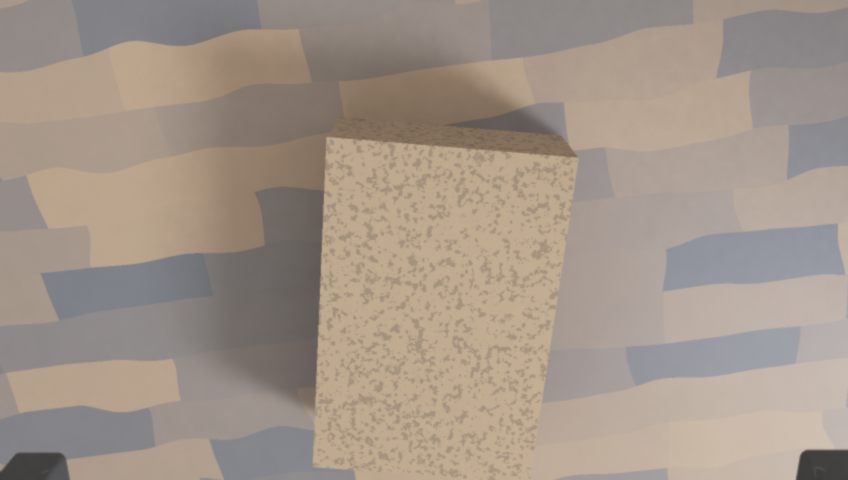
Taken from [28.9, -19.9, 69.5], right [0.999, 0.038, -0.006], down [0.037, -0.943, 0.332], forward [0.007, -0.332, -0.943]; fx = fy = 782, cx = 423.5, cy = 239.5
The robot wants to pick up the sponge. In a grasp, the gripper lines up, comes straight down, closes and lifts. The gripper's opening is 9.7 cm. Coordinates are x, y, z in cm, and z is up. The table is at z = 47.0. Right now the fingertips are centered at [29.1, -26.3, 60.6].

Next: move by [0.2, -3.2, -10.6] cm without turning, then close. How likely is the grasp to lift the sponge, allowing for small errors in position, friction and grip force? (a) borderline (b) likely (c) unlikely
c

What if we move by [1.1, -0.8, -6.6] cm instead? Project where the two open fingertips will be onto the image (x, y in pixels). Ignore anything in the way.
[258, 319] and [703, 317]
